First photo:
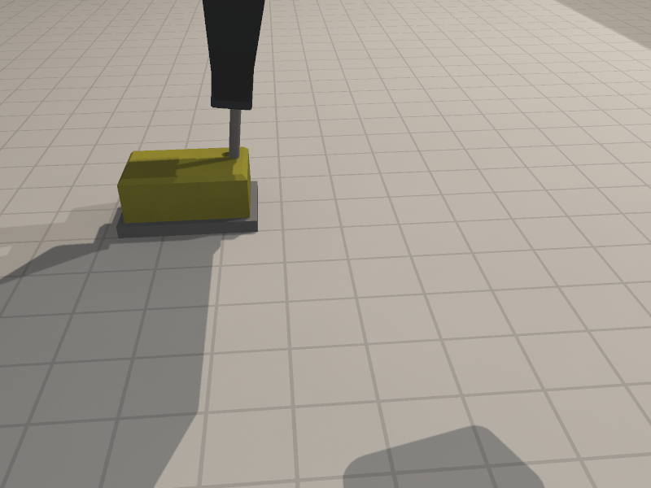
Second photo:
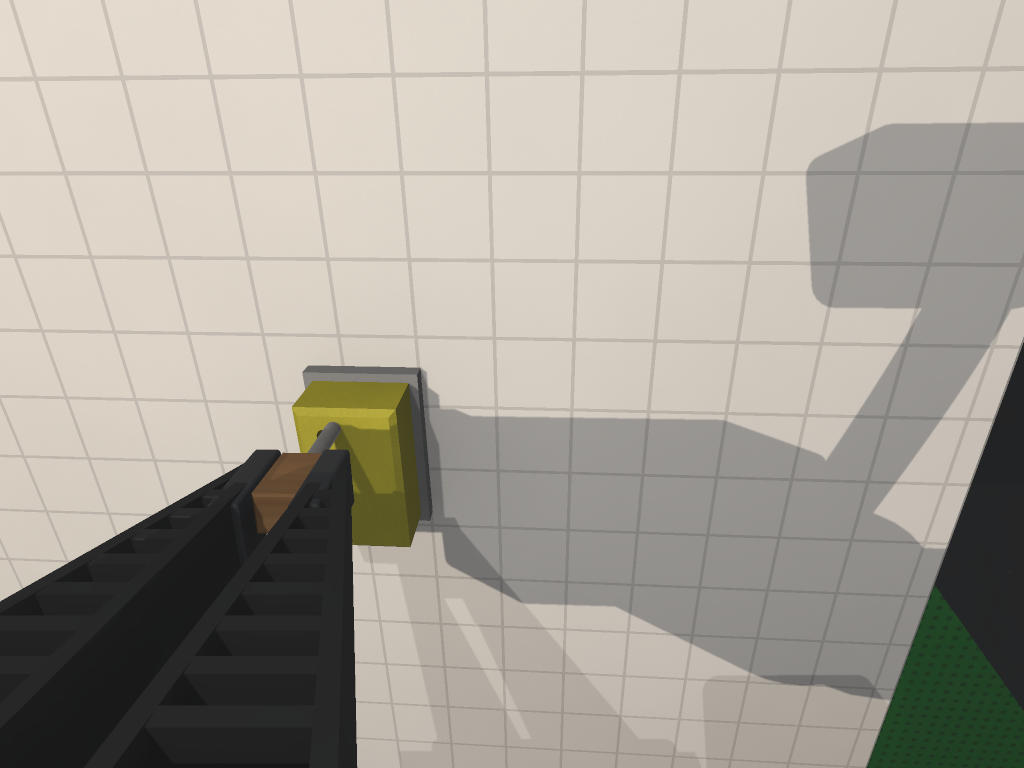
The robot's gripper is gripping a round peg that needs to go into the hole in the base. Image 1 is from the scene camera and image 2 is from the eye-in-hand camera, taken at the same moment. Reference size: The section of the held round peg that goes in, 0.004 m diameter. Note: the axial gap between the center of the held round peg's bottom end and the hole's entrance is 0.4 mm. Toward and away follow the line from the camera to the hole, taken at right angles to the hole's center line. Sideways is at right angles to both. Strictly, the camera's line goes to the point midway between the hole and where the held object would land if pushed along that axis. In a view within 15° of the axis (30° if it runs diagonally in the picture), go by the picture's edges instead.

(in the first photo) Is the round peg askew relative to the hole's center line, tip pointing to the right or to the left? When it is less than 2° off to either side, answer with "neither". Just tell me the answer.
left
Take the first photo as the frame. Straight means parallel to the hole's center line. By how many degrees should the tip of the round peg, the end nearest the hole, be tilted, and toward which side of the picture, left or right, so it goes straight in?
6° to the right
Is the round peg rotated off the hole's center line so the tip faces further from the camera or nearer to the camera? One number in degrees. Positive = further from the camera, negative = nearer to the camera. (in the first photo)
4
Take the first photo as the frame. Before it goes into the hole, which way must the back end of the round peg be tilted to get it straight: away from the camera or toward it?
The back end must be tilted 4° away from the camera.
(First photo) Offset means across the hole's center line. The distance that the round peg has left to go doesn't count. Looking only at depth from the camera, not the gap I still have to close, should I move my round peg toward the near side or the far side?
Toward the far side.
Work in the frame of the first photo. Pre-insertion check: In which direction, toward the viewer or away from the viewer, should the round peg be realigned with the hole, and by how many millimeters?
Away from the viewer, 3.1 mm
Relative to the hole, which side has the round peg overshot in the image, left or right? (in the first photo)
Right
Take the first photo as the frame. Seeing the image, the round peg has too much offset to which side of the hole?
The right
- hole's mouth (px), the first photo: [227, 154]
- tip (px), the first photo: [234, 156]
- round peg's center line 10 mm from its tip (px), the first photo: [234, 132]
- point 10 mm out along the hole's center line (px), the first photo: [224, 129]
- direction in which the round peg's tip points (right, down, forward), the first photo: [-0.11, 0.81, 0.58]
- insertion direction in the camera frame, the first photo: [0.01, 0.84, 0.54]
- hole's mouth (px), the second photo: [324, 436]
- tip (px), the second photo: [333, 428]
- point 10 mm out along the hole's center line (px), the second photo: [311, 457]
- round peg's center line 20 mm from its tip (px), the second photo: [310, 463]
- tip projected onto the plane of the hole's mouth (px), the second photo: [333, 428]
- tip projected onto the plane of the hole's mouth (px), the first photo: [234, 157]
